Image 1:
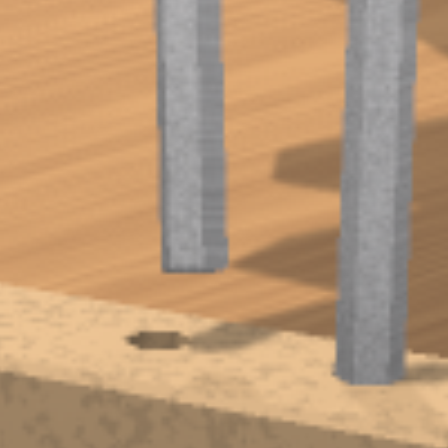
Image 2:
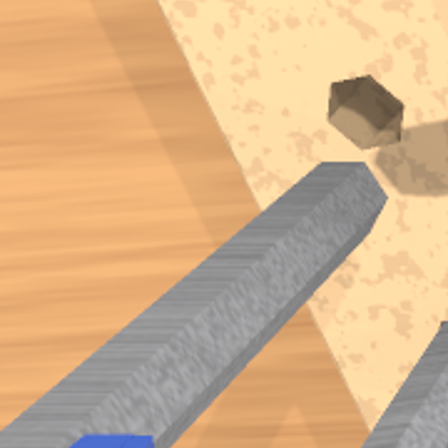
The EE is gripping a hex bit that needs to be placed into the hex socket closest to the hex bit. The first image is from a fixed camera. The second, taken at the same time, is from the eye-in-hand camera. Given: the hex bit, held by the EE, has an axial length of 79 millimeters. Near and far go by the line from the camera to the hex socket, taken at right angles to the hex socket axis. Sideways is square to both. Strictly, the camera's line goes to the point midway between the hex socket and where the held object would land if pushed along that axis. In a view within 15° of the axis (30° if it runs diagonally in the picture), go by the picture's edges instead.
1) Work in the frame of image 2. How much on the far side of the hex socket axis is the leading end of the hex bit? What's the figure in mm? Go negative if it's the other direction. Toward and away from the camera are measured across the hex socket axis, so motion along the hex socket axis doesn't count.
2
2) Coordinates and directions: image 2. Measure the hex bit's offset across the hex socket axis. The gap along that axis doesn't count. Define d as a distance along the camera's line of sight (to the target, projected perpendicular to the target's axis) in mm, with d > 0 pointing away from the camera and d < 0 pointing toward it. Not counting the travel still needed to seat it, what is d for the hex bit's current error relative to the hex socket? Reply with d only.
2
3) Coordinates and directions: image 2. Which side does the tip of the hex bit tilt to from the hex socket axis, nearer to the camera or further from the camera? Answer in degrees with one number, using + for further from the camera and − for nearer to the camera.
17.7
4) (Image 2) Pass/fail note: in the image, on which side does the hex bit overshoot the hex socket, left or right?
Right
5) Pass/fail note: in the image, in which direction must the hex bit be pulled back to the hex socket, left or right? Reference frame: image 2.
Left
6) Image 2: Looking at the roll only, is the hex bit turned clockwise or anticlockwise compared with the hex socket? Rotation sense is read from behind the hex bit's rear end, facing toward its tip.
Clockwise
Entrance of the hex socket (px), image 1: (159, 340)
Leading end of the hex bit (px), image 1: (194, 271)
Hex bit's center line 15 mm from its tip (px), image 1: (191, 128)
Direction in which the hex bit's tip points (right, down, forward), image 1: [0.04, 0.99, -0.14]
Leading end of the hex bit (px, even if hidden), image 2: (347, 196)
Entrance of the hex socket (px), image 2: (365, 113)
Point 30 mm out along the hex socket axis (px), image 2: (197, 299)
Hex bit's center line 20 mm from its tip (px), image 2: (273, 266)
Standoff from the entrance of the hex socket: 8 mm
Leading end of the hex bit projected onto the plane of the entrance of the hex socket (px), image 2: (384, 152)
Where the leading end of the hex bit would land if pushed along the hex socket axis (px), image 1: (192, 345)
